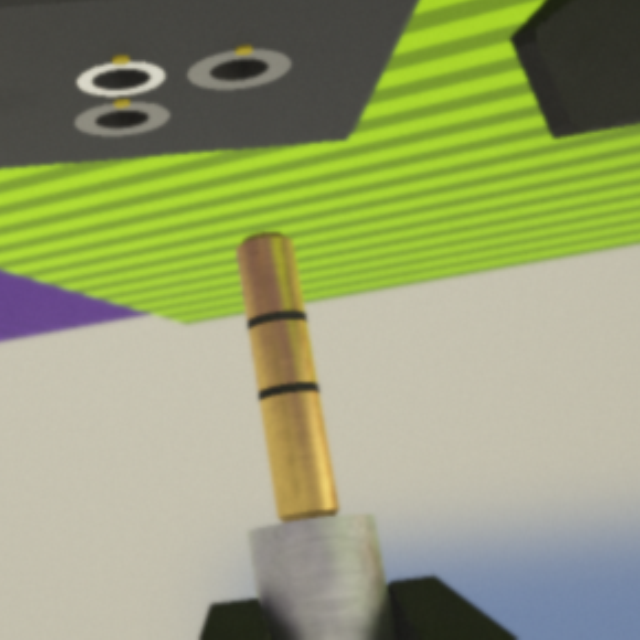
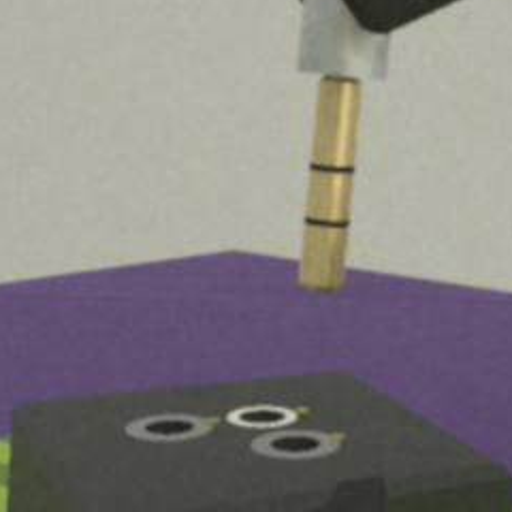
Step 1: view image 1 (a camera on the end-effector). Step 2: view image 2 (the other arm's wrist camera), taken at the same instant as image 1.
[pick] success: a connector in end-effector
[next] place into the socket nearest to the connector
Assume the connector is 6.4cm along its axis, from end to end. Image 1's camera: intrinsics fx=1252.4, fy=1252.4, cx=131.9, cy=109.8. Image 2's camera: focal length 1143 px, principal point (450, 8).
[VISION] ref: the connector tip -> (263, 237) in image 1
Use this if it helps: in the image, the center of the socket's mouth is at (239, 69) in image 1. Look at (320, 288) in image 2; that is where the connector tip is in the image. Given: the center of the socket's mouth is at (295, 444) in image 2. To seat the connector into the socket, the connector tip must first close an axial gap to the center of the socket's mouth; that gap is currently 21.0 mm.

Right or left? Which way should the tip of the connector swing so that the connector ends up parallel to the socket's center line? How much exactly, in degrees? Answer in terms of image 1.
right, 2°
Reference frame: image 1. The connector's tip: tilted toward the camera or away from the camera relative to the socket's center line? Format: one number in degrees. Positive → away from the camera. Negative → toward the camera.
3
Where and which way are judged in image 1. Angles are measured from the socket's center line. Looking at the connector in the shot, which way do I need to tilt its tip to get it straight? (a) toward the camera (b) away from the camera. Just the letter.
a
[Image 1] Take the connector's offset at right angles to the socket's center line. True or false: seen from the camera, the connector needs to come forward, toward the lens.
False
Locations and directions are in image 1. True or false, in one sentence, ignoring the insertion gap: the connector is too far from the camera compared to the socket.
False, it is not too far from the camera.
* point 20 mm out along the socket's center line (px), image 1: (259, 235)
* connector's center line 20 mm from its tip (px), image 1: (293, 422)
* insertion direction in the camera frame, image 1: [-0.09, -0.94, 0.34]
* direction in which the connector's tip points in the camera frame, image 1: [-0.12, -0.91, 0.39]
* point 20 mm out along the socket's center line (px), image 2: (301, 297)
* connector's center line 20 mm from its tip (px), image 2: (334, 146)
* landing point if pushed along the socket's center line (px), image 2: (314, 441)
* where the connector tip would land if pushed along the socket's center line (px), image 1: (240, 60)
